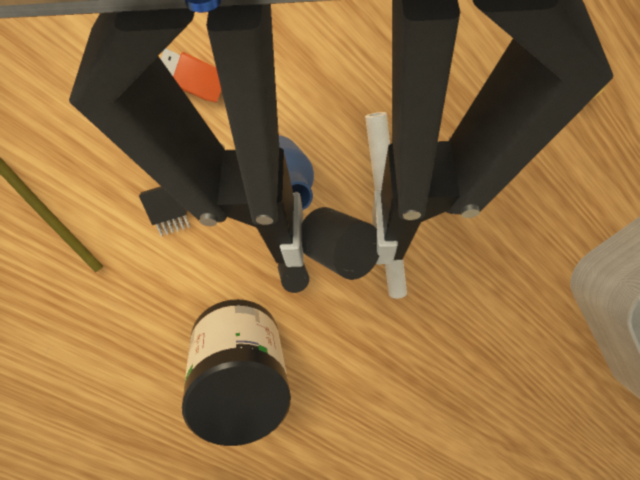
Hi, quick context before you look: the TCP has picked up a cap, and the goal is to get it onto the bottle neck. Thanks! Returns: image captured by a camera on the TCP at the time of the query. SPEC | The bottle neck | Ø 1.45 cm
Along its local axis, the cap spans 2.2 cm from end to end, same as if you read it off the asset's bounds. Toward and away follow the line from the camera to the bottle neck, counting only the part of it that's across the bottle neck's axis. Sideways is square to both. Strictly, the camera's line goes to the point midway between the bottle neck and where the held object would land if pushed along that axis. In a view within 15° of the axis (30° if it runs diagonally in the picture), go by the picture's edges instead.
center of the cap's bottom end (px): (321, 233)
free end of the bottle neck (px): (297, 196)
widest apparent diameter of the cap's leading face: 54 px
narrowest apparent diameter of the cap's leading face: 42 px
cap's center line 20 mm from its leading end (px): (355, 250)
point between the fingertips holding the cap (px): (338, 238)
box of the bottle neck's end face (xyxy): [281, 181, 313, 211]
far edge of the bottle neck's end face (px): (304, 209)
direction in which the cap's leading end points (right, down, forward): [-0.54, -0.28, 0.79]
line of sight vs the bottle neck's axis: 18°
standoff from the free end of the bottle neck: 49.5 mm
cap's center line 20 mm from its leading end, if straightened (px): (333, 255)
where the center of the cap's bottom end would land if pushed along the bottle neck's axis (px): (299, 194)
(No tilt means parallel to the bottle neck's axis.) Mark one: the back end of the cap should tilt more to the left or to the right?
left
